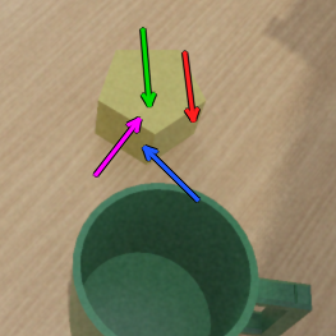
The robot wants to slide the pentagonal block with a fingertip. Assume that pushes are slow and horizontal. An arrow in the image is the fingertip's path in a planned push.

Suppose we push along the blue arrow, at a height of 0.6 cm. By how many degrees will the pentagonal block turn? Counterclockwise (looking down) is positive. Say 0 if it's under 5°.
-29
